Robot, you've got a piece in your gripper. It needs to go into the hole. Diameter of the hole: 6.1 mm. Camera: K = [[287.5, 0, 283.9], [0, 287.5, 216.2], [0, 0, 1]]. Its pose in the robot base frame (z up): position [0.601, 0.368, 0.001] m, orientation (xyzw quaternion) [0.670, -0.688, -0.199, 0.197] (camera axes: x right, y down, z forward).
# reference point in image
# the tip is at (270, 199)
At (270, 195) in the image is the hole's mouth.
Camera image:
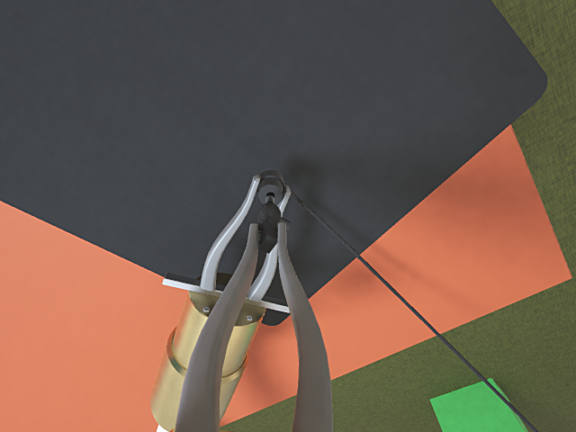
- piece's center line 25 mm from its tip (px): (269, 219)
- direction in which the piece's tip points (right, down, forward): [-0.02, -0.52, 0.85]
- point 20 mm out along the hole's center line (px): (270, 209)
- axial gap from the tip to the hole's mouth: 10 mm
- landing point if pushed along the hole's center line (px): (270, 192)
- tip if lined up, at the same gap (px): (270, 202)
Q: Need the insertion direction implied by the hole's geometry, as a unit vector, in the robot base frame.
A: [-0.04, 0.04, -1.00]
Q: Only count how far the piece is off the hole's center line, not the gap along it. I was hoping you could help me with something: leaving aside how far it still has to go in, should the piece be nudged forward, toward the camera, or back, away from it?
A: back
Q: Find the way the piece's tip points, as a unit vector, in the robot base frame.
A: [-0.02, 0.02, -1.00]
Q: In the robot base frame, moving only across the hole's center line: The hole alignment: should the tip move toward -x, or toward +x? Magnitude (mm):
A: 2 mm -x
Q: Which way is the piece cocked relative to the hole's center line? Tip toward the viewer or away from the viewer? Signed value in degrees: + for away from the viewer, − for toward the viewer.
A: -1
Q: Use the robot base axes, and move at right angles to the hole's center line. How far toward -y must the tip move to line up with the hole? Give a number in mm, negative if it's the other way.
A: 0
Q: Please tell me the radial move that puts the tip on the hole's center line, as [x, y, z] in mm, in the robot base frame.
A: [-2.5, -0.3, 0.1]
